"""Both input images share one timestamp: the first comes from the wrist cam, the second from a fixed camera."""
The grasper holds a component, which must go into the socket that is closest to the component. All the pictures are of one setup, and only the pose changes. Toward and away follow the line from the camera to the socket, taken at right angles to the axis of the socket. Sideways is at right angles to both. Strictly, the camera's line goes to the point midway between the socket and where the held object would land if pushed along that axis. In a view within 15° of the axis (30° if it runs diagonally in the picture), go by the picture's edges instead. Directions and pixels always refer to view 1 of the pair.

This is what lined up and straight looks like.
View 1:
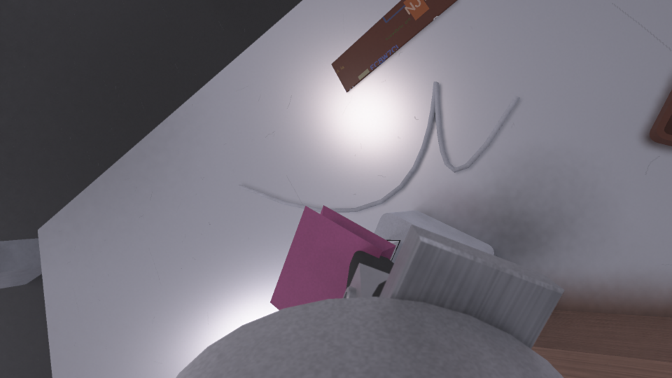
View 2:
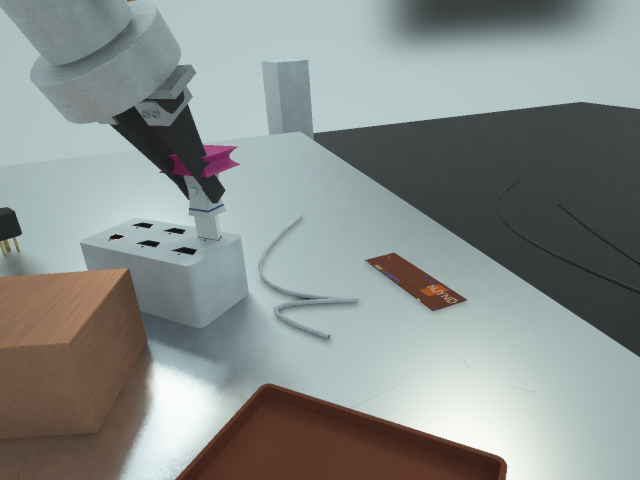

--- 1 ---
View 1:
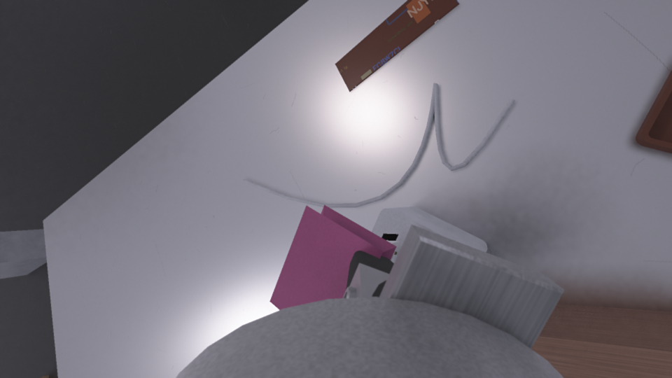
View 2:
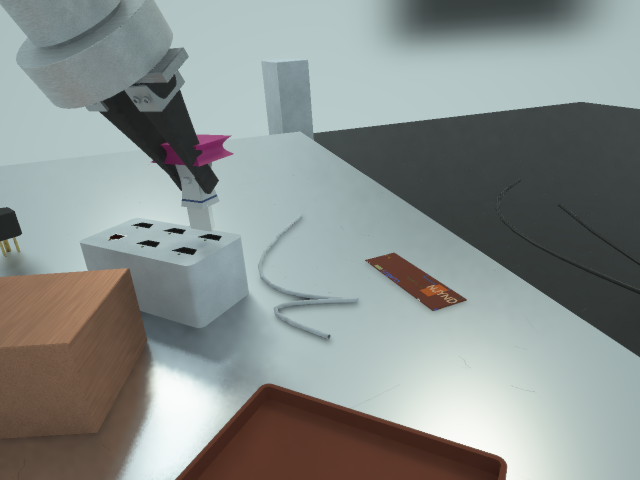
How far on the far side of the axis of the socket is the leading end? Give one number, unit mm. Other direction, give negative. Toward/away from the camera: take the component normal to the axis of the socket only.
-3
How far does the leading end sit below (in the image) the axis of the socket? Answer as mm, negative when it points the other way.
+4
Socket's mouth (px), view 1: (385, 246)
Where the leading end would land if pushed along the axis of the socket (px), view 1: (392, 251)

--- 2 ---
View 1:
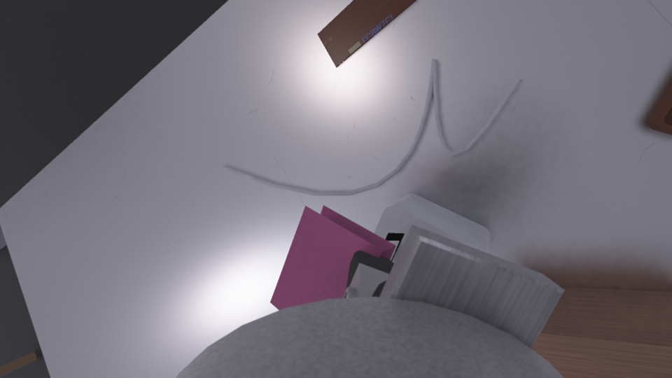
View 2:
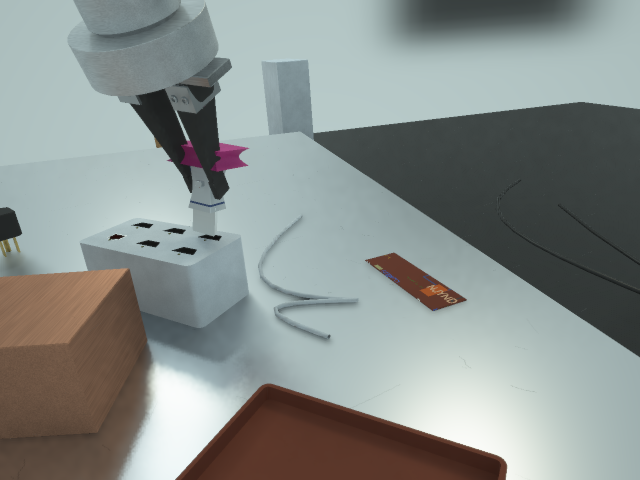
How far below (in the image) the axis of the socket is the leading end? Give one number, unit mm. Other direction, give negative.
+4
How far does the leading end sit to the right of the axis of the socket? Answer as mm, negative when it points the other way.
-1
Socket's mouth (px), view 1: (390, 246)
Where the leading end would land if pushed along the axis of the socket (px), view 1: (388, 252)

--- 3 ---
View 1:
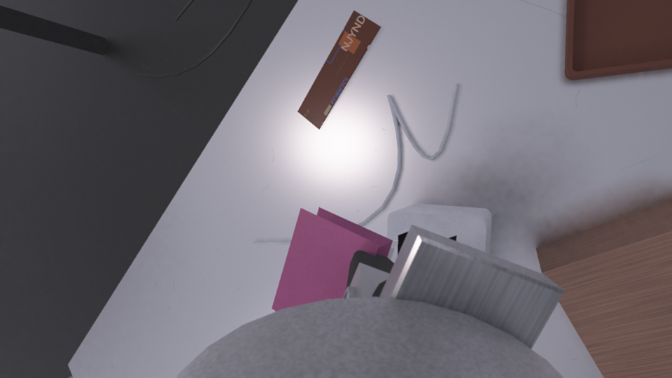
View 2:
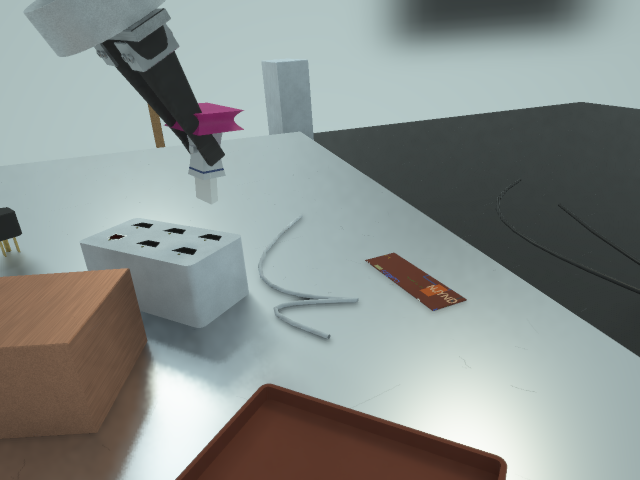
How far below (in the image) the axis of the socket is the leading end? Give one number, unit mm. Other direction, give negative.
-2
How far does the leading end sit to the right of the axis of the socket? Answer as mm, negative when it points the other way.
-1
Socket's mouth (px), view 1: (404, 246)
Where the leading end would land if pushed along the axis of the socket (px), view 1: (402, 243)
